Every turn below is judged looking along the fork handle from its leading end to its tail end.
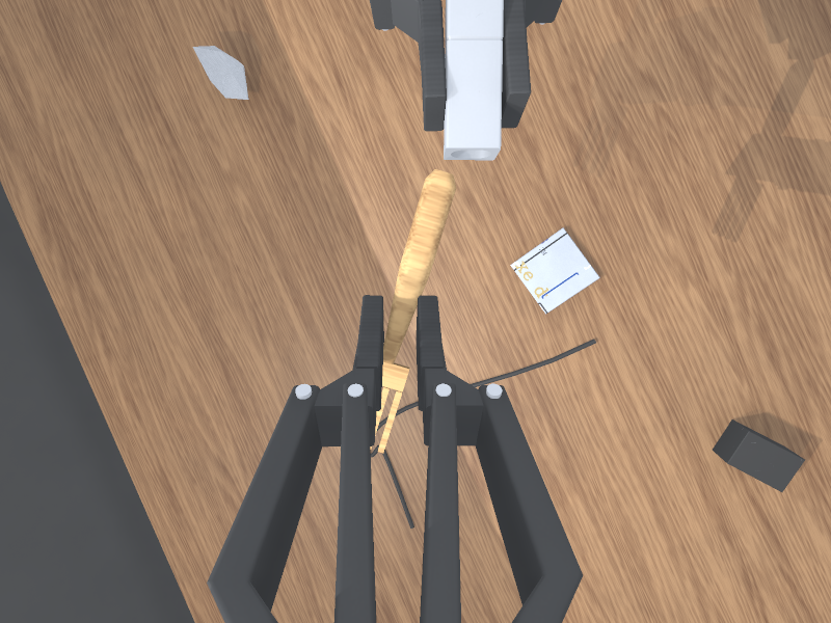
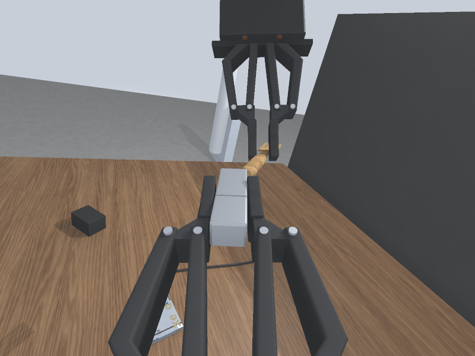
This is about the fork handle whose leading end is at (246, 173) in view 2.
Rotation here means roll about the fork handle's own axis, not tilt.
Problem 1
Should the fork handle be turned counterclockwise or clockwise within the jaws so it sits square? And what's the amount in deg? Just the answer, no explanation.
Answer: Counterclockwise, 4°
